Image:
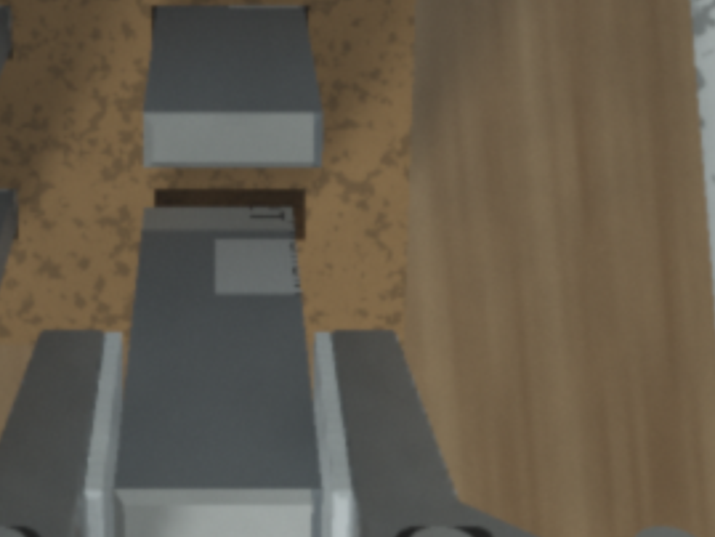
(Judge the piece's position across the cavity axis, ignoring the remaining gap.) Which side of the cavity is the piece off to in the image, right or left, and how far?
Left, 1.4 mm
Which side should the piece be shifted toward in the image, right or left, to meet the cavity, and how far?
Right, 1.4 mm
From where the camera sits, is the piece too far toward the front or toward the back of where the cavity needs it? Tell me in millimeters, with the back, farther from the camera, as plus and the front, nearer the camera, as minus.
-0.7 mm
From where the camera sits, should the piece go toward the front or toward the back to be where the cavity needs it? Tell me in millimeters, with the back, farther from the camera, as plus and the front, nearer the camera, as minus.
+0.7 mm
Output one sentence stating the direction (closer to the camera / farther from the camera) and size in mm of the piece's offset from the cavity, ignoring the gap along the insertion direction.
The piece is 0.7 mm closer to the camera.
